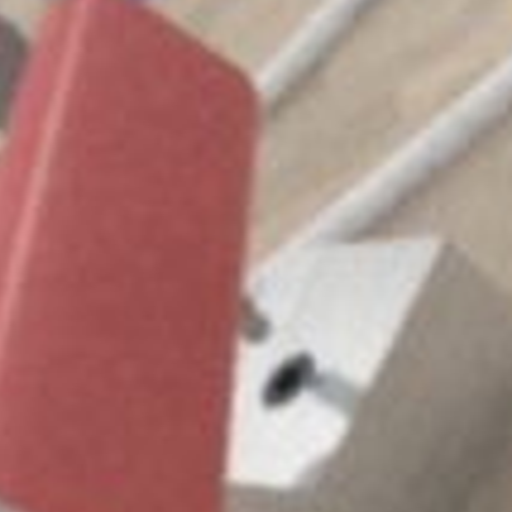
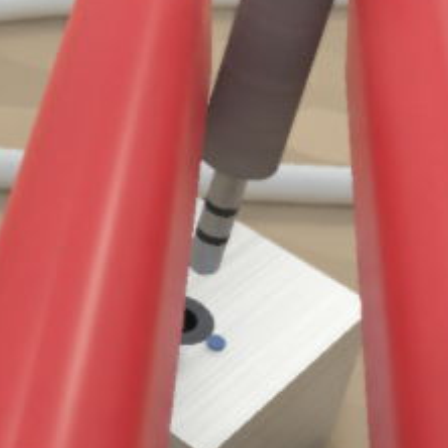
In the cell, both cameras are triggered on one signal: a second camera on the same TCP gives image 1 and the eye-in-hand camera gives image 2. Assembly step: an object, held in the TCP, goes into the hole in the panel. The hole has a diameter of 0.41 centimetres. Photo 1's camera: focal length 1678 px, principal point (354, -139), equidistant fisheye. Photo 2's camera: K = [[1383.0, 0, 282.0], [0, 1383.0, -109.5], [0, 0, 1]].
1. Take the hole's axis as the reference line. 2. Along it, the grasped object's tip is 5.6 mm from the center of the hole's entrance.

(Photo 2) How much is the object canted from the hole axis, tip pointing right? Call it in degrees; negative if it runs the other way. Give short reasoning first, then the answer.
Tip at (201, 267)
20 mm back along its center line: (253, 104)
If it were straight, that would be at (245, 102)
The difference has a component of 8.5 px right
At about 10.27 px/mm, that's 8.5 / 10.27 = 0.8 mm
Its rear end leans asin(0.8 / 20) = 2° that way, so its tip points left
So: -2
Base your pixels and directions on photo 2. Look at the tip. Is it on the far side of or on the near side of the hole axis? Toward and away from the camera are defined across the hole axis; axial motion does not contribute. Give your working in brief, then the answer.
Photo 2: tip at (201, 267), hole at (178, 319)
Photo 1: tip at (262, 335), hole at (288, 380)
Let g be the gap along the axis, d the offset away from photo 2's camera, and s the offset to the right in photo 2
s ≈ 1.0 mm
In photo 2 it looks 5.5 mm out along the axis: 0.78 g + 0.63 d = 5.5
In photo 1 it looks -1.9 mm across the axis (down is positive): -0.63 d - 0.78 s = -1.9
Solving: g = 5.6 mm, d = 1.8 mm
So: Far side
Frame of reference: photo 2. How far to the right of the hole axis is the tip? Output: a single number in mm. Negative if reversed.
1.0
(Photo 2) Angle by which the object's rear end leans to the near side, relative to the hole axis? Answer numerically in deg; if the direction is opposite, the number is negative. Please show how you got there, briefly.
If it were straight, the object would be seen about 53° from end-on
It's seen about 54° from end-on
Its rear end leans 54 - 53 = 1° to the far side, so its tip points to the near side
So: -1
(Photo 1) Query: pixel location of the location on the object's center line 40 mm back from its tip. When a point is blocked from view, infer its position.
(7, 79)
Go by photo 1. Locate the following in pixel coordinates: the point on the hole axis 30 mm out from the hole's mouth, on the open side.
(93, 207)
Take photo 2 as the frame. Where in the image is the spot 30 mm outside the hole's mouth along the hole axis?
(243, 69)
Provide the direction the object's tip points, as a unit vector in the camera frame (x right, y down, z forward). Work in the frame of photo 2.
[-0.27, 0.89, 0.36]
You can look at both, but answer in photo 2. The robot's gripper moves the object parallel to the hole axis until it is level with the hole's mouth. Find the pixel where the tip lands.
(190, 310)
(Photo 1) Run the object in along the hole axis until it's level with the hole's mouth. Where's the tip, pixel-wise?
(297, 365)
